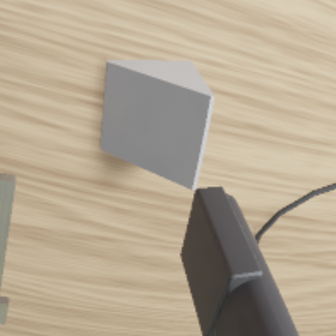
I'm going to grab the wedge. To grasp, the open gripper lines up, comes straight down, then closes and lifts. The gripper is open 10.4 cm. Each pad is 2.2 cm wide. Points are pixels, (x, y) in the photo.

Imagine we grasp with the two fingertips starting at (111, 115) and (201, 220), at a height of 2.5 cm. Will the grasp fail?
Yes.
